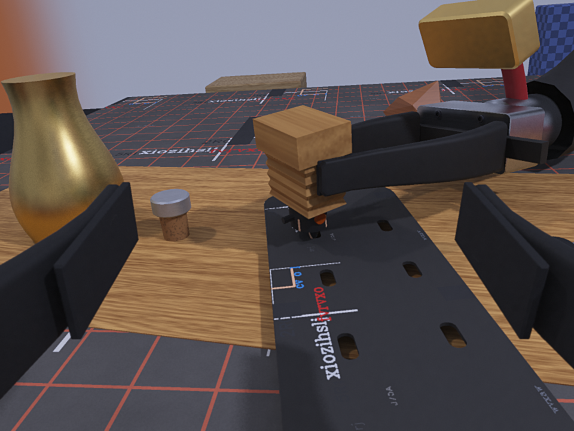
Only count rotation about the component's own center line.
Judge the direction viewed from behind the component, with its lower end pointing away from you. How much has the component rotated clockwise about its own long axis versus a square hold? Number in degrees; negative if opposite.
+0.4
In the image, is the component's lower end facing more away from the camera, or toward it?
Away
